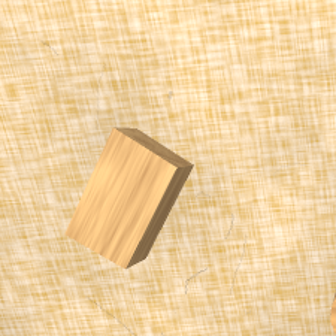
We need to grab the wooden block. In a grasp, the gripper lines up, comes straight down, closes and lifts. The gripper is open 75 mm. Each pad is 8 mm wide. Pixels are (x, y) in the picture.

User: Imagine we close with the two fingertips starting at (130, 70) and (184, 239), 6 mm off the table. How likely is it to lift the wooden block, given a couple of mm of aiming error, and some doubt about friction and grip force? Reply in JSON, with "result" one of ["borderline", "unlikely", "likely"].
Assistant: {"result": "unlikely"}
